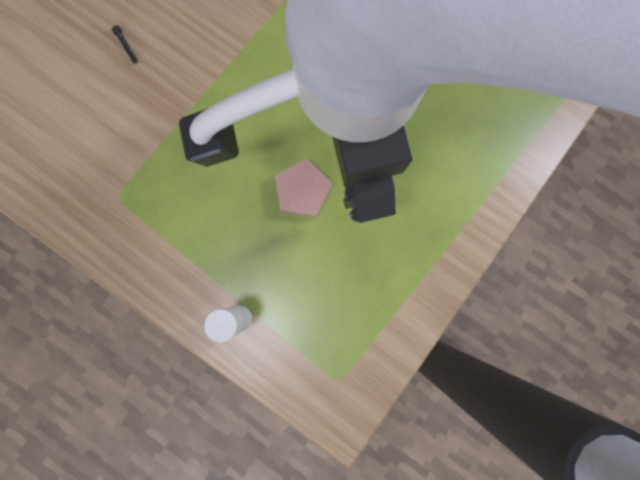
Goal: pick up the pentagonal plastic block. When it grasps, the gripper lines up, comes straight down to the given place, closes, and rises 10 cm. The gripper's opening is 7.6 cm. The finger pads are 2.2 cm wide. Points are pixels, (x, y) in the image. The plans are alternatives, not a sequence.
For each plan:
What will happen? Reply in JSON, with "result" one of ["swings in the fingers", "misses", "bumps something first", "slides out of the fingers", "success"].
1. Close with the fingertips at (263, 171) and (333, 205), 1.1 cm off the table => {"result": "success"}
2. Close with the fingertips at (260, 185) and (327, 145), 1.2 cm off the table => {"result": "success"}
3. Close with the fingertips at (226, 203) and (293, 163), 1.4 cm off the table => {"result": "bumps something first"}
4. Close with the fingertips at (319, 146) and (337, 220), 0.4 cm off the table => {"result": "slides out of the fingers"}
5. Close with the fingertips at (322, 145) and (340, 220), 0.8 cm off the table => {"result": "slides out of the fingers"}
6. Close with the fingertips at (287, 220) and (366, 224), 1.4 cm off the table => {"result": "bumps something first"}
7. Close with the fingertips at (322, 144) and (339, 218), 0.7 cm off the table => {"result": "slides out of the fingers"}
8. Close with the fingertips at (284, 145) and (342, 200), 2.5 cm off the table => {"result": "misses"}
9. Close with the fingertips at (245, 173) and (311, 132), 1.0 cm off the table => {"result": "misses"}
